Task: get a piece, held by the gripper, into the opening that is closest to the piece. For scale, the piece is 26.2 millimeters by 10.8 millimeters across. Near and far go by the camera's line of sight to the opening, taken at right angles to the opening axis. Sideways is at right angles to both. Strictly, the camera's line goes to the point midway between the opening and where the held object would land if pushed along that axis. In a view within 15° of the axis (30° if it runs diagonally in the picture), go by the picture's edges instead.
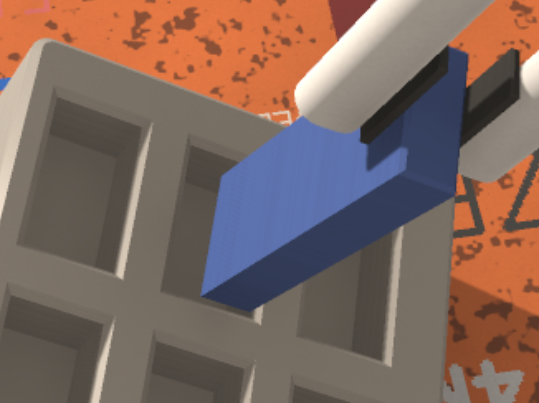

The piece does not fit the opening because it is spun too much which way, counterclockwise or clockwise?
counterclockwise

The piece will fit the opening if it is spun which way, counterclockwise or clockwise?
clockwise

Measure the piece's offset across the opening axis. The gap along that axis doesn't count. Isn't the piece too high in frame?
No

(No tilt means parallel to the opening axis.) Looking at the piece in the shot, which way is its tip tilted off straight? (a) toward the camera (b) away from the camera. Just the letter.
b

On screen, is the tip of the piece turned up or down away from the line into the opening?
up

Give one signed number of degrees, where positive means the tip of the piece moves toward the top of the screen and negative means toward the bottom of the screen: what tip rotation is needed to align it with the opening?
-5

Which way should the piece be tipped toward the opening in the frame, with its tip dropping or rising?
dropping

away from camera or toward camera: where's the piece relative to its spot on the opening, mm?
toward camera, 3.8 mm

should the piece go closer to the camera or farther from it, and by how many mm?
farther from the camera, 3.8 mm

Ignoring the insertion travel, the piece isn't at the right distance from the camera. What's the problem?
It's too close to the camera.
